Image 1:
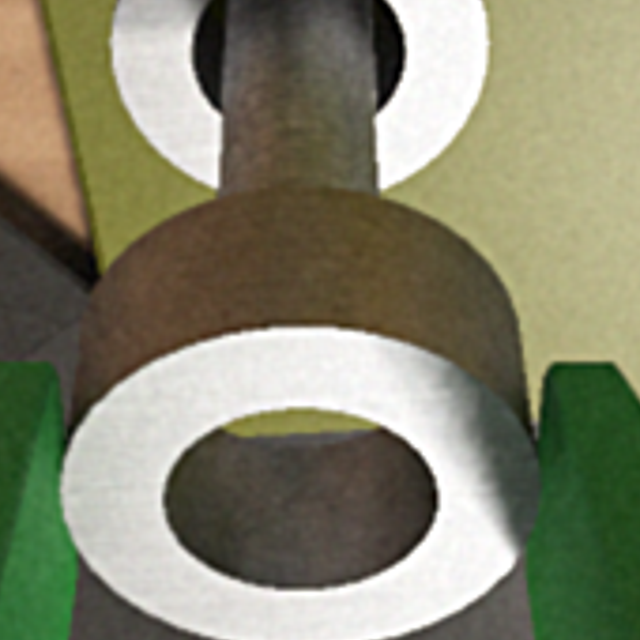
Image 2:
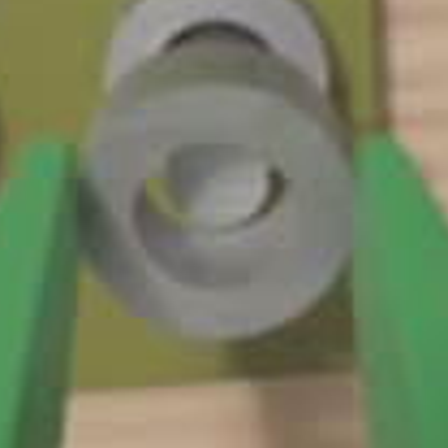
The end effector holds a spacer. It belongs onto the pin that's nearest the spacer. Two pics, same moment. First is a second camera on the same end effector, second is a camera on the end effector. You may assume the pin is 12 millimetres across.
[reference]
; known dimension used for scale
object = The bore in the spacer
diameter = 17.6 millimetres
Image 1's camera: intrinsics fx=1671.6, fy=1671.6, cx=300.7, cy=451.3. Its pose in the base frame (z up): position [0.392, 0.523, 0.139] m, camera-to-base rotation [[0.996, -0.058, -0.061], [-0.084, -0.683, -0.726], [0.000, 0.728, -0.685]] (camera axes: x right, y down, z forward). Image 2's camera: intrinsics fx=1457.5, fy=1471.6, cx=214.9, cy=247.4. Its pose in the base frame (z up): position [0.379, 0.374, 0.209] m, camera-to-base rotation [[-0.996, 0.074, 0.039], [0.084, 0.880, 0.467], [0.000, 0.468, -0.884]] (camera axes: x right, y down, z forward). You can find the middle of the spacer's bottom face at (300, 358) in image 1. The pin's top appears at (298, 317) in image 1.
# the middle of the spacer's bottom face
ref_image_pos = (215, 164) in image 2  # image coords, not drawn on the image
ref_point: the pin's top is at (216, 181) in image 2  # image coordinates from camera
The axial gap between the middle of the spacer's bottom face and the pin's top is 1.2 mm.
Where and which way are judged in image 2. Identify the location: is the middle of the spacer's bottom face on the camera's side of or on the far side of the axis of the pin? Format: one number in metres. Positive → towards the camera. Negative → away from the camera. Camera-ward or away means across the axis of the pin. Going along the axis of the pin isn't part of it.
0.0027

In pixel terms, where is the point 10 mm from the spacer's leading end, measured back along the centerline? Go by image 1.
(301, 465)

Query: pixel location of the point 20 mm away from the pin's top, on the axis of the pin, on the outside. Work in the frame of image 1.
(298, 543)

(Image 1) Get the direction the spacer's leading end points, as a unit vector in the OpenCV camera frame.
[-0.01, -0.73, 0.69]

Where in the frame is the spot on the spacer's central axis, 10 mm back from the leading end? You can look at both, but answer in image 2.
(215, 203)

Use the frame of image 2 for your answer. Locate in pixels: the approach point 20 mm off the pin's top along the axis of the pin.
(216, 263)

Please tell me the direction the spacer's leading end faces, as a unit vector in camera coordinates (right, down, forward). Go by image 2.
[0.01, -0.47, 0.88]

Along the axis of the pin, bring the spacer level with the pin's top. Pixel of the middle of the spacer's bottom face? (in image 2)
(215, 160)

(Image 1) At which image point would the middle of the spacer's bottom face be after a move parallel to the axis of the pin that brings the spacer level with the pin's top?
(300, 347)

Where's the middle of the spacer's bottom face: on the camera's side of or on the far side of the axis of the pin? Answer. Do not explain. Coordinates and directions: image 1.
far side

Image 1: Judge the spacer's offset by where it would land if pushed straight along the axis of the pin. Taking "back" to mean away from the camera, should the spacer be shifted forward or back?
forward

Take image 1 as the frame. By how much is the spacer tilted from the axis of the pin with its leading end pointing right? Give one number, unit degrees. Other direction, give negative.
0
